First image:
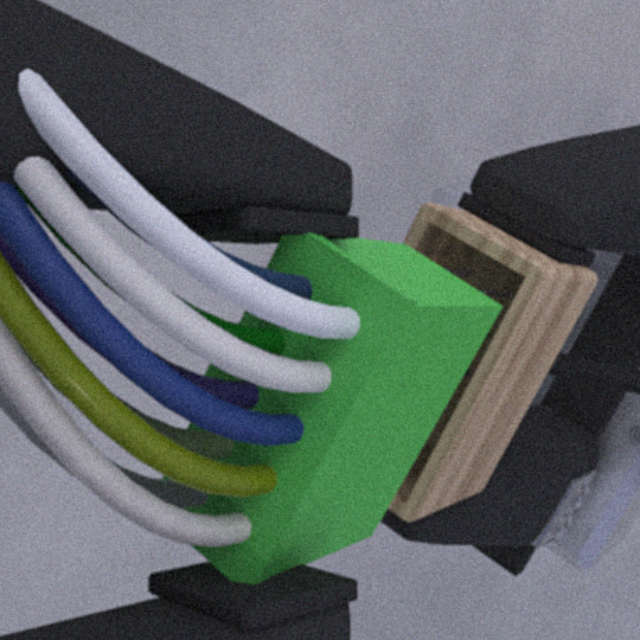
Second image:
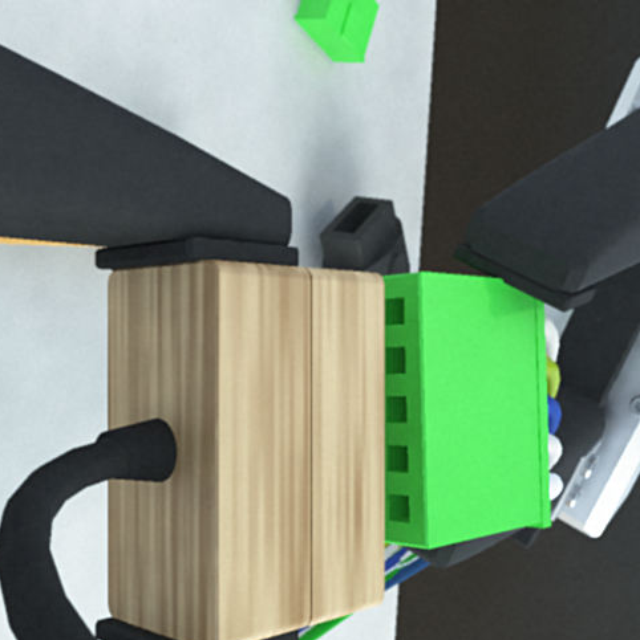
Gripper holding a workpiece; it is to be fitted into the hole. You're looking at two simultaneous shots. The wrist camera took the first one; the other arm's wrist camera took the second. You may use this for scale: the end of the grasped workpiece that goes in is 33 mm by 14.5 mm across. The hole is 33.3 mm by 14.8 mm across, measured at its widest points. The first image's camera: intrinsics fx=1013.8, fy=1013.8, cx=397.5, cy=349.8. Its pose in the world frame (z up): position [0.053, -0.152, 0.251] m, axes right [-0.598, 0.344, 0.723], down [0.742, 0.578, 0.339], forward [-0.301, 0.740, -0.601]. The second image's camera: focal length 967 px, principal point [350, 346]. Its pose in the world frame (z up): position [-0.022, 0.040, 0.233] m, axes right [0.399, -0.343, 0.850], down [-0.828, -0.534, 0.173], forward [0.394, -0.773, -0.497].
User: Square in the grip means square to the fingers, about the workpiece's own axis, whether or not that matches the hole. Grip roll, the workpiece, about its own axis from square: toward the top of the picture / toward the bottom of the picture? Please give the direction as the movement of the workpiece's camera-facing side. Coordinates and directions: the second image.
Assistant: Up

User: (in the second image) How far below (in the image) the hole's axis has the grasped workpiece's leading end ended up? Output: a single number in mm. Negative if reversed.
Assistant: -3

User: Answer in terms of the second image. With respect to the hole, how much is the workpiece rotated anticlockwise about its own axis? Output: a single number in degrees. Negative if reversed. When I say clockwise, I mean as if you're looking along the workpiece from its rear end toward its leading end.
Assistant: -2

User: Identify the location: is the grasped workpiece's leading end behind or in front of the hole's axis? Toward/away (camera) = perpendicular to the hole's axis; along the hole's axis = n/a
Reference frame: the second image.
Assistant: In front

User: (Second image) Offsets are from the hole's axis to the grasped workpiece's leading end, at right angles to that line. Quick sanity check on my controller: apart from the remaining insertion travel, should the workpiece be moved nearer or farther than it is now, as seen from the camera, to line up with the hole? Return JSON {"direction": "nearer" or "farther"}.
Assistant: {"direction": "farther"}

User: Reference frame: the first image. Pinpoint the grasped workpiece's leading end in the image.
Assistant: [389, 392]

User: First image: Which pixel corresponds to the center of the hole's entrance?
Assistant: [417, 364]

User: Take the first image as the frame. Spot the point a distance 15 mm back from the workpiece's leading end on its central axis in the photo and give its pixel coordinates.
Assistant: [327, 402]

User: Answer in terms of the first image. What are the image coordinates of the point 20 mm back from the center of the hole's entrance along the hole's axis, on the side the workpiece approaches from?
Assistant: [340, 372]

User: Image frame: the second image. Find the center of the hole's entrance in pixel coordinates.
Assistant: [326, 434]

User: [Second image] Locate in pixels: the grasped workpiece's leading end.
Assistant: [378, 409]

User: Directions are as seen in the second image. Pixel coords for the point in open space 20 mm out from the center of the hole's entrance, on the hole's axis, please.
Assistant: [432, 424]

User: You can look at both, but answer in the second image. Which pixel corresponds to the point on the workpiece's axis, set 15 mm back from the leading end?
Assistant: [453, 404]

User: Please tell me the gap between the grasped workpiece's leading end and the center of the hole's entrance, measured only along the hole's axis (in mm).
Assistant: 8

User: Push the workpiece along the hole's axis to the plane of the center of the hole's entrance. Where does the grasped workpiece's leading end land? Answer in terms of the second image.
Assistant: [334, 412]

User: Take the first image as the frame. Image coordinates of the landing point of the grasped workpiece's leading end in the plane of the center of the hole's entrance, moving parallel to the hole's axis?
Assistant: [416, 387]
